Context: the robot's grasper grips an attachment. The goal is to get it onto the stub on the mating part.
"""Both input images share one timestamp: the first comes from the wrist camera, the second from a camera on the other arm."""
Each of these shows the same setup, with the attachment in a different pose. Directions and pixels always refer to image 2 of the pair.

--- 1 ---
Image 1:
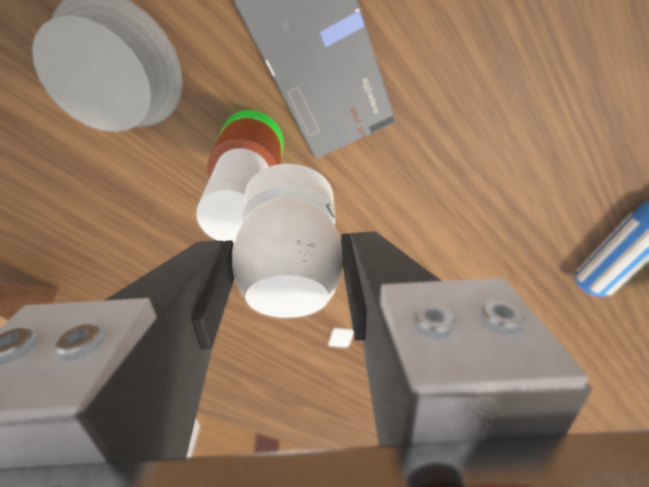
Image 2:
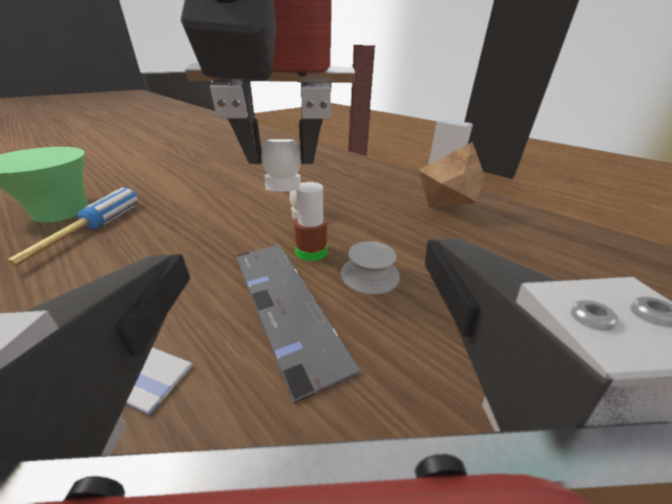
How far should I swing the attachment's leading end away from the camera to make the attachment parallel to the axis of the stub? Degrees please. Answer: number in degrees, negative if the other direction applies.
11

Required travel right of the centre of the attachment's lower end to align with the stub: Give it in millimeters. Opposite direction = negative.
19.5

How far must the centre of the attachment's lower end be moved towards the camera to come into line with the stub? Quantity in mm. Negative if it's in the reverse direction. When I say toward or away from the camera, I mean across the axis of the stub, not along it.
-6.5
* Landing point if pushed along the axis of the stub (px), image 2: [283, 191]

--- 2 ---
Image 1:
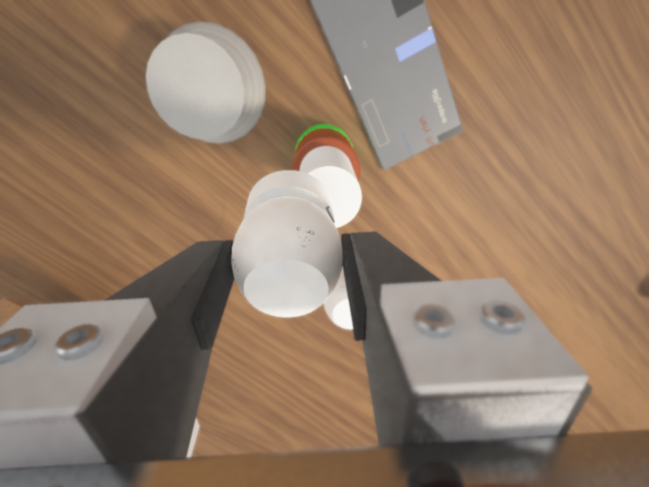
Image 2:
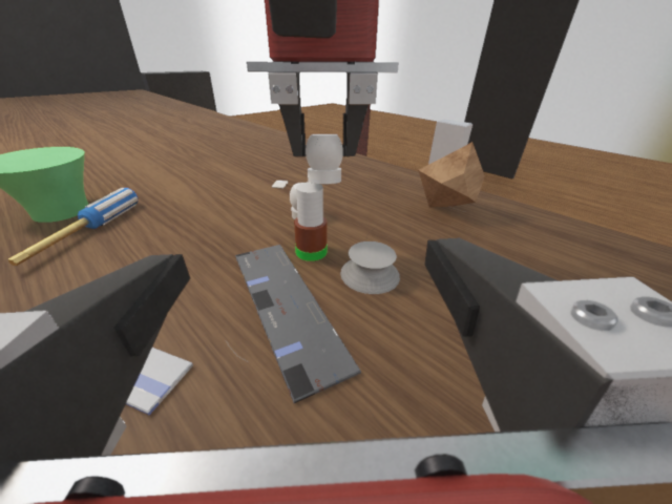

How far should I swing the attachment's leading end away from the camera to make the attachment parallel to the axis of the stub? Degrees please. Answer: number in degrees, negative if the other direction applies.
12

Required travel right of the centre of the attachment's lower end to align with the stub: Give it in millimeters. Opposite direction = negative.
-11.5

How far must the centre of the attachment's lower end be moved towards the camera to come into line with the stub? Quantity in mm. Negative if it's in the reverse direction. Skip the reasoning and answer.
0.4
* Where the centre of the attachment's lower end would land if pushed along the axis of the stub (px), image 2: [324, 186]

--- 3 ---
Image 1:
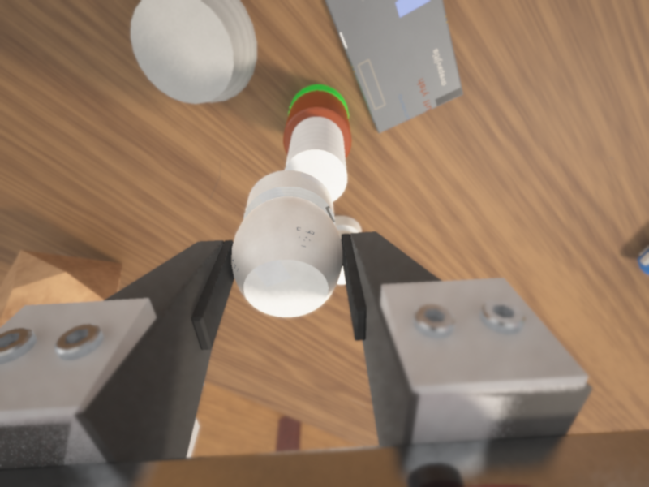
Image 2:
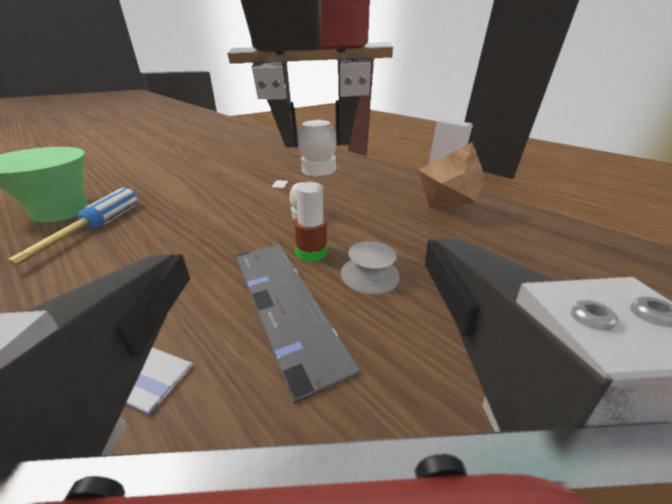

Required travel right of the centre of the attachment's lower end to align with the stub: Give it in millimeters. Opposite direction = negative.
-7.2

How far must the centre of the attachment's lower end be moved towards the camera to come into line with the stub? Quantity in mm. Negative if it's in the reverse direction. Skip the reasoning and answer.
2.3
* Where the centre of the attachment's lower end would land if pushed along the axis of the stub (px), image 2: [319, 186]

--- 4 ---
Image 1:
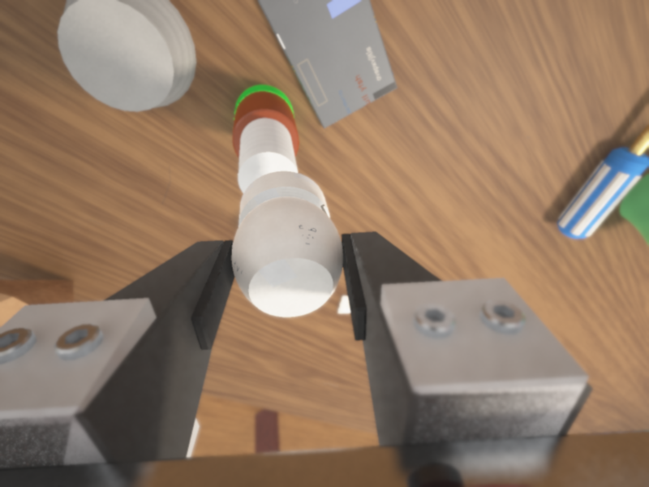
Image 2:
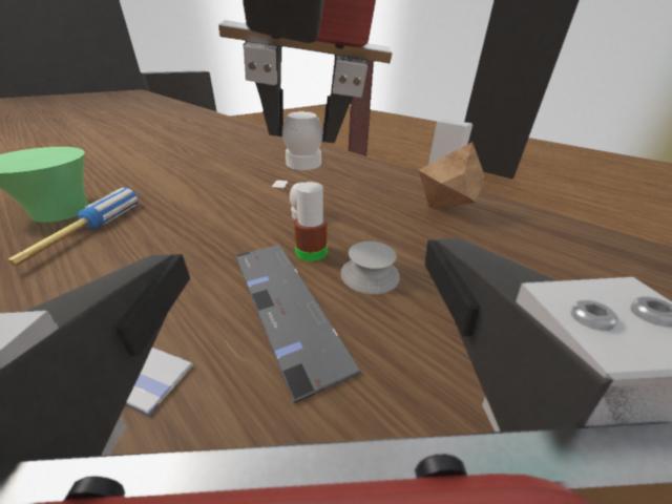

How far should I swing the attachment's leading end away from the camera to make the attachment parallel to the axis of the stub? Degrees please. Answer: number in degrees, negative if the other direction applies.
-3

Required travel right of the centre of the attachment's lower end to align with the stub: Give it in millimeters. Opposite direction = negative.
3.8

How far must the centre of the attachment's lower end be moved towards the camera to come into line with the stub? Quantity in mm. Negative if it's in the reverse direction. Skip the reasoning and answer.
-0.1
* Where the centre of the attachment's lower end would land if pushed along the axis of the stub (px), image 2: [304, 187]

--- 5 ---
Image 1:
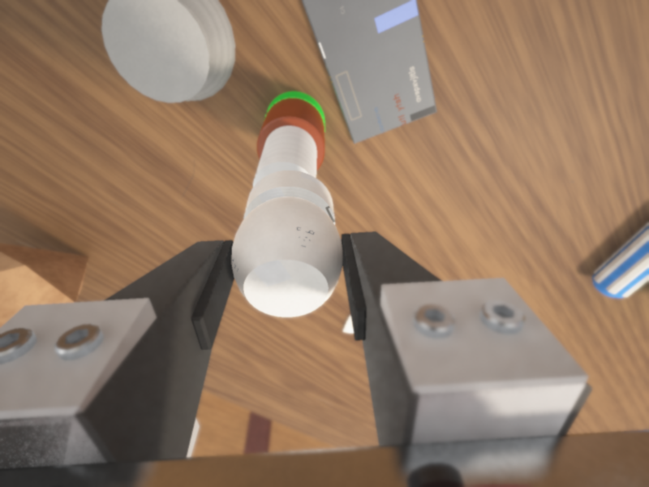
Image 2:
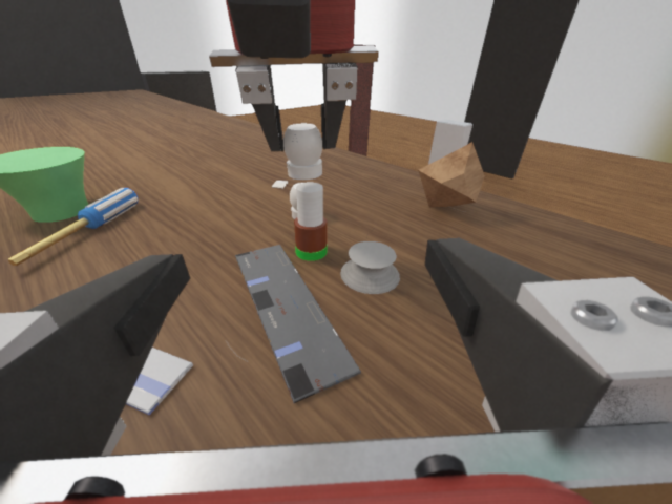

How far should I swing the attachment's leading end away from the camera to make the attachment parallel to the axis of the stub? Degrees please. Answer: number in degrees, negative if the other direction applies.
-1

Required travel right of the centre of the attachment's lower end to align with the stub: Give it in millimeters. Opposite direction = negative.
2.8

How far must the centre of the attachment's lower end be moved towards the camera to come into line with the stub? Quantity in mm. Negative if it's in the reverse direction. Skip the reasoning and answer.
-0.5
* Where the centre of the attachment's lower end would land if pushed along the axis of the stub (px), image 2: [305, 187]

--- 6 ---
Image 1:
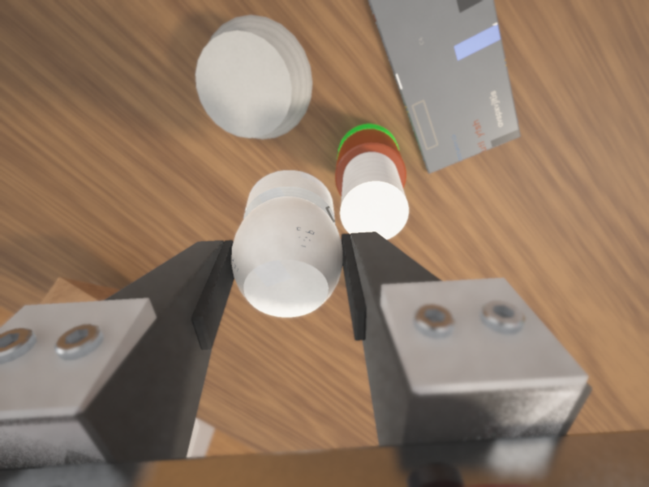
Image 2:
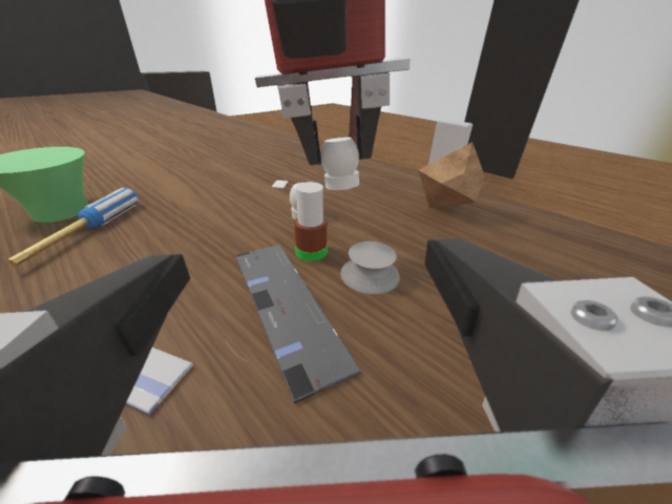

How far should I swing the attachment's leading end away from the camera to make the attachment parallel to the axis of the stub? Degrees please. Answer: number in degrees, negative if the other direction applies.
8

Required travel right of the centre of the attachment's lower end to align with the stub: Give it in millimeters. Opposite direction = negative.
-24.8

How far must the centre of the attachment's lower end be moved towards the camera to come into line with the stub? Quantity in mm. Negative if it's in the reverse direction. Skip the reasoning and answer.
-2.3
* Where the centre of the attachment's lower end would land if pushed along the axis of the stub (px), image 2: [342, 188]
